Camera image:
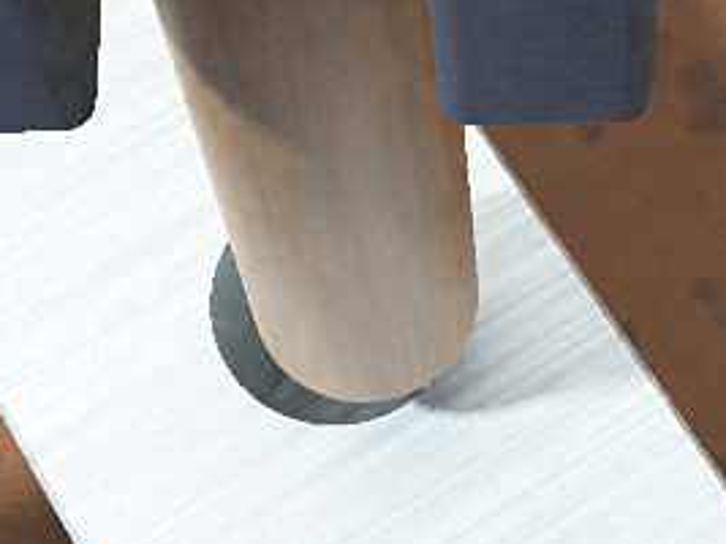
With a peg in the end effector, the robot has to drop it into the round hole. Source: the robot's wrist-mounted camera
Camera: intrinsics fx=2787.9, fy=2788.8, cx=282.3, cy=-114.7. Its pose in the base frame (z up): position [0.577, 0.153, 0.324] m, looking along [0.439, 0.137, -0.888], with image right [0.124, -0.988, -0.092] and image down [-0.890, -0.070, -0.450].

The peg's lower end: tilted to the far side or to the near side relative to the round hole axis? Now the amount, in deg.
0°
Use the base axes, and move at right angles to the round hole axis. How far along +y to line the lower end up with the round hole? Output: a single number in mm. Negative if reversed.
3
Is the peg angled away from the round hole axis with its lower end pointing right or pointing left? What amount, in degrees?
0°
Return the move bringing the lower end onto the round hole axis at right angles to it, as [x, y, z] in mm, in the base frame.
[1.8, 2.8, 0.0]
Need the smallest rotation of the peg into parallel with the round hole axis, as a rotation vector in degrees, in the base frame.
[0, 0, 0]
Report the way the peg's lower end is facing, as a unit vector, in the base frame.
[0.00, 0.00, -1.00]
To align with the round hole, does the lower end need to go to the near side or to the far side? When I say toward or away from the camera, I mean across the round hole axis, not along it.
Far side
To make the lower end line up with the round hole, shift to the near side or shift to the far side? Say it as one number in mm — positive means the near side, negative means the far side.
-3
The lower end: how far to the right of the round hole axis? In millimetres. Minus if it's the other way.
2
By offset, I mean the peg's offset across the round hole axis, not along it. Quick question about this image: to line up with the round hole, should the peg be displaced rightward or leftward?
It should be displaced leftward.
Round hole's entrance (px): (335, 300)
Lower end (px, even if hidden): (367, 300)
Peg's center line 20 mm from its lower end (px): (346, 197)
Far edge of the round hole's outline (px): (310, 183)
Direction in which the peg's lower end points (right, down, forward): [0.09, 0.45, 0.89]
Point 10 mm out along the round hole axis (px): (324, 253)
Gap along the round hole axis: 6 mm
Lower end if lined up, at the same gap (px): (329, 272)
